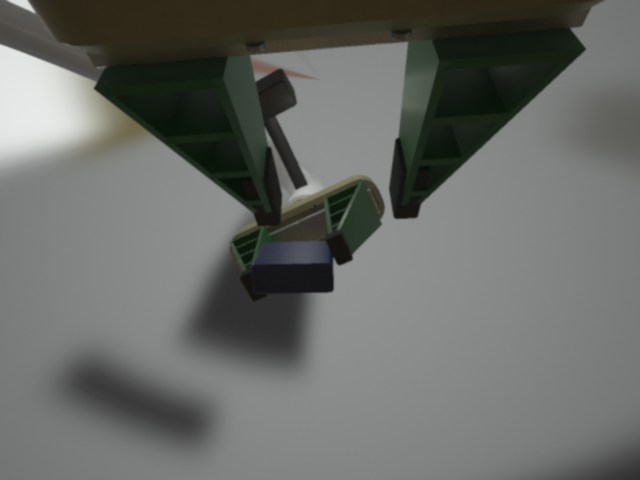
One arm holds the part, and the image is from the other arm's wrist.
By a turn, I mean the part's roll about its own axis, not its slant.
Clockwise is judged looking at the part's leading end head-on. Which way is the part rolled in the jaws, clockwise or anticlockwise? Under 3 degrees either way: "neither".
clockwise
